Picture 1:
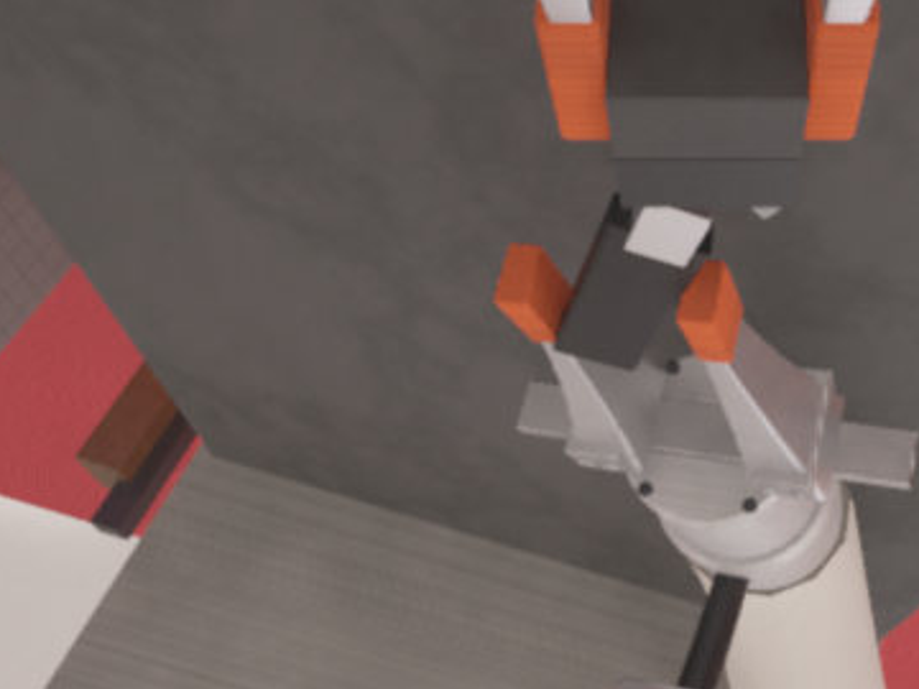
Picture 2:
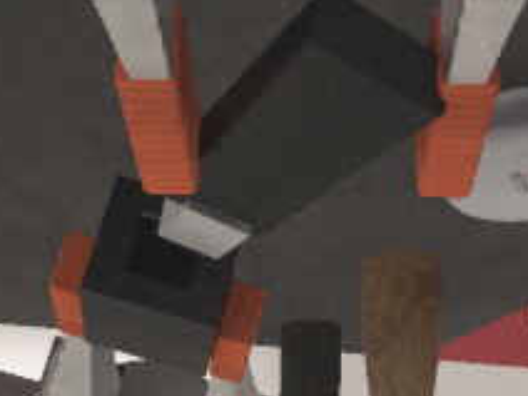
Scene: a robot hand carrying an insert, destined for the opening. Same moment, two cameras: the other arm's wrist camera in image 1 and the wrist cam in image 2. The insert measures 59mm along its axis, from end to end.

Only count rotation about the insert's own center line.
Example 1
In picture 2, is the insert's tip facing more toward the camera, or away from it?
away
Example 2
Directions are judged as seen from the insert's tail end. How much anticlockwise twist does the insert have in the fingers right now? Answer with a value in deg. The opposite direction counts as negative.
-11
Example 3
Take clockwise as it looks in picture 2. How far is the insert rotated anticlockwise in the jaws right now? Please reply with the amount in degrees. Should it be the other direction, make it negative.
-11
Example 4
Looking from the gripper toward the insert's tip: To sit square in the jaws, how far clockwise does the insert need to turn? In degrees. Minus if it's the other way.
-11
